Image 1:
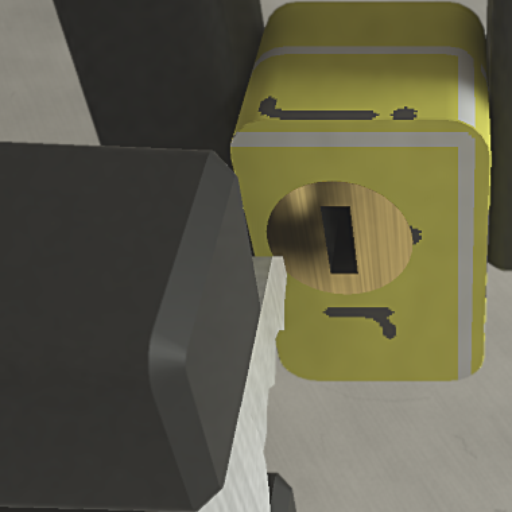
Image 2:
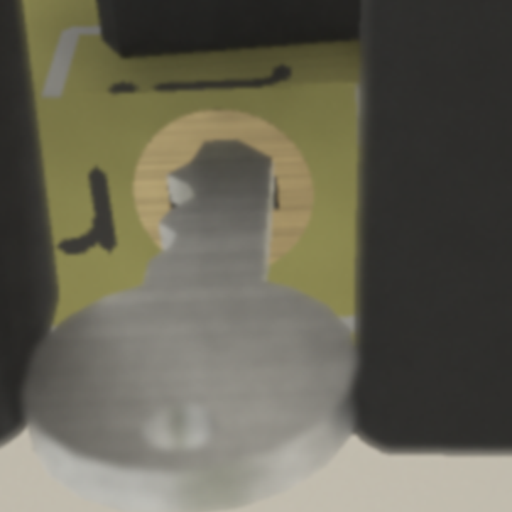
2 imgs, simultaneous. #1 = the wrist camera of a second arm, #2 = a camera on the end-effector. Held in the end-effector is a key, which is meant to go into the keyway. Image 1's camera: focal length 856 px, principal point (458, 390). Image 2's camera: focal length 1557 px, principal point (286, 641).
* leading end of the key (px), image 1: (273, 266)
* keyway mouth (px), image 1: (340, 241)
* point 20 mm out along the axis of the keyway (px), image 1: (317, 409)
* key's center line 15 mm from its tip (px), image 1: (247, 395)
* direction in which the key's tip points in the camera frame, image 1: [0.00, -0.77, 0.64]
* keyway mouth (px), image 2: (223, 194)
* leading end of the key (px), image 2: (222, 152)
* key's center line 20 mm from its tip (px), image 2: (202, 308)
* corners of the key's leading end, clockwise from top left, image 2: (204, 140), (236, 138), (239, 165), (207, 166)
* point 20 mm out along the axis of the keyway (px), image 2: (205, 346)
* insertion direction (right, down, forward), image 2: [0.03, -0.70, 0.71]
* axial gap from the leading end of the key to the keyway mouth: 4.2 mm
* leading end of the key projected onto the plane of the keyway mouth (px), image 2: (225, 125)
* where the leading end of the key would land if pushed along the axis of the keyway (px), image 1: (279, 235)

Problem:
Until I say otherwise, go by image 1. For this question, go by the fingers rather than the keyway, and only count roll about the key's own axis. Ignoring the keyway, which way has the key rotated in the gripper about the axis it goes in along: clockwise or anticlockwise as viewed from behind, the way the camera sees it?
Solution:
anticlockwise

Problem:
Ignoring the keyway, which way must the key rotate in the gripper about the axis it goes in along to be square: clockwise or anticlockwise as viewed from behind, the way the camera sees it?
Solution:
clockwise

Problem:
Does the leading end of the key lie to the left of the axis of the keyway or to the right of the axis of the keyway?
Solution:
left

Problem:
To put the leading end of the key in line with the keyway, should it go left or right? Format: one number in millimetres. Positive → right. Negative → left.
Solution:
5.5
